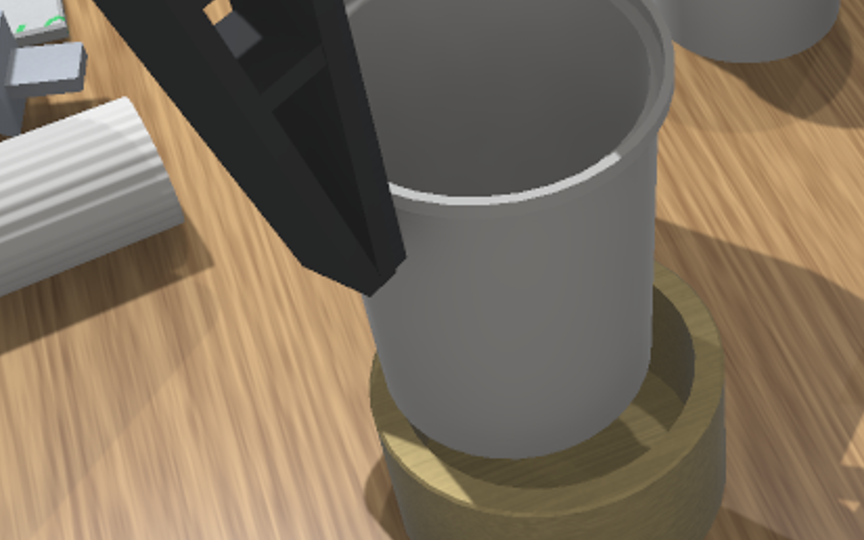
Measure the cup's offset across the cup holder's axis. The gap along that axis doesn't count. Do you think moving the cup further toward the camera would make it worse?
No

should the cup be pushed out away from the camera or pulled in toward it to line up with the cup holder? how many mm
pulled in toward the camera, 3 mm

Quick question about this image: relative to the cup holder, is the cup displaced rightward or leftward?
It's displaced leftward.

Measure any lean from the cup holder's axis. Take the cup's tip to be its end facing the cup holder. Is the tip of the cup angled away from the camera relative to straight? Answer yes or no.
yes
